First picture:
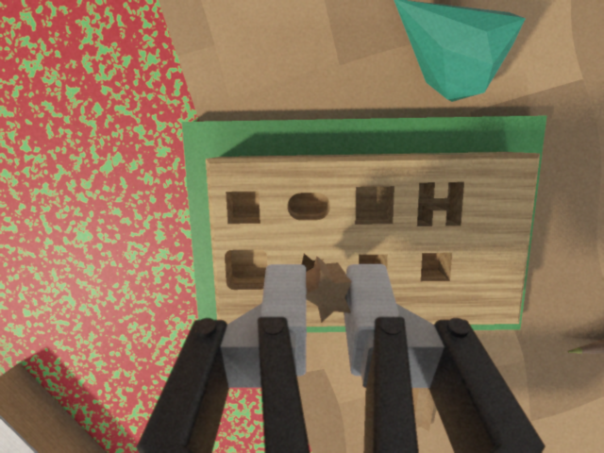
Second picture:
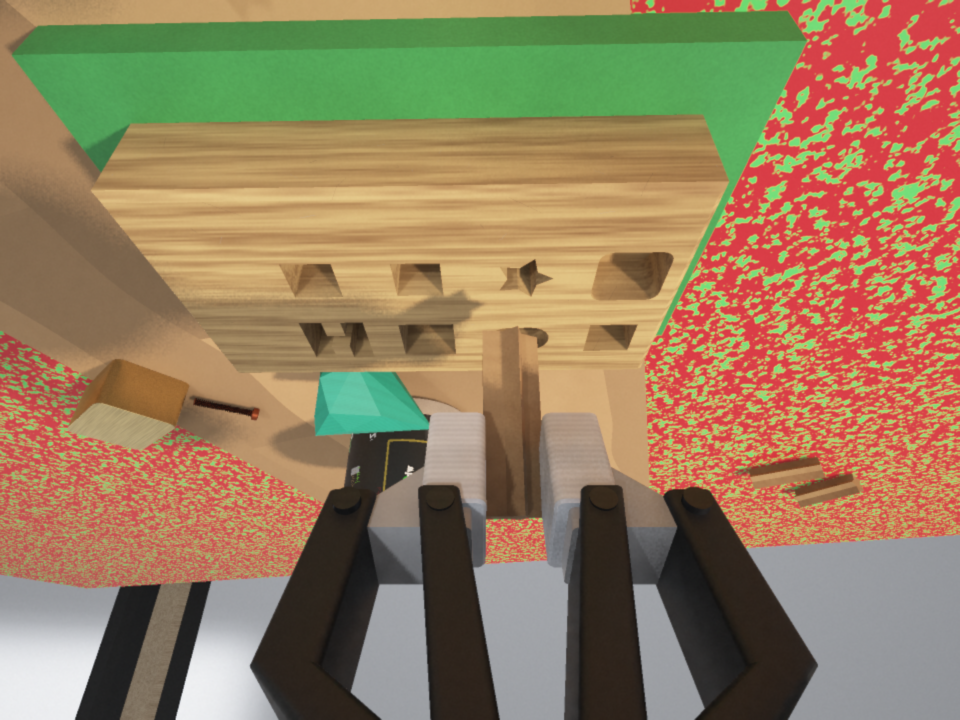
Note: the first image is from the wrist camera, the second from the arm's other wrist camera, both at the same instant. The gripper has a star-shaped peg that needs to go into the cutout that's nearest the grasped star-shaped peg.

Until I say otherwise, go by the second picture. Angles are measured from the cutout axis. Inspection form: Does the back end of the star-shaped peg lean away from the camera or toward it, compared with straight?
The back end leans 11° away from the camera.

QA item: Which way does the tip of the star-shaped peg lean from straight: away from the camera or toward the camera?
The tip leans 11° toward the camera.

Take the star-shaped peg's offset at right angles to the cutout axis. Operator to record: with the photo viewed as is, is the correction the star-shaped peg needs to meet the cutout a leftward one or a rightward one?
Rightward

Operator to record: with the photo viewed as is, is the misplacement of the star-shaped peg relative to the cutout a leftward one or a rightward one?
Leftward

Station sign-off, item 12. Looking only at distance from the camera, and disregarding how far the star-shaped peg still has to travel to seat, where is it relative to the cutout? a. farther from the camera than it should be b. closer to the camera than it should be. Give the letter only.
a
